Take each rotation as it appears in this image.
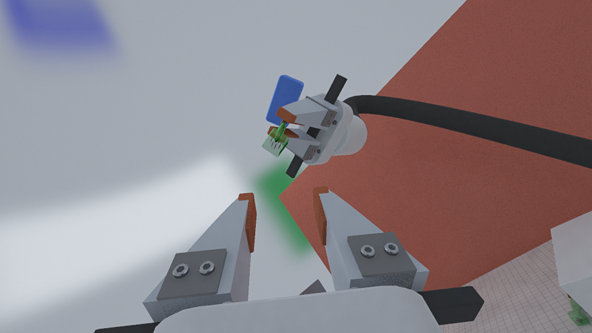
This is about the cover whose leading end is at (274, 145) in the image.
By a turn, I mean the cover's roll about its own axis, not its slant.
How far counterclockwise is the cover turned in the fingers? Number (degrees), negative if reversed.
-9.5
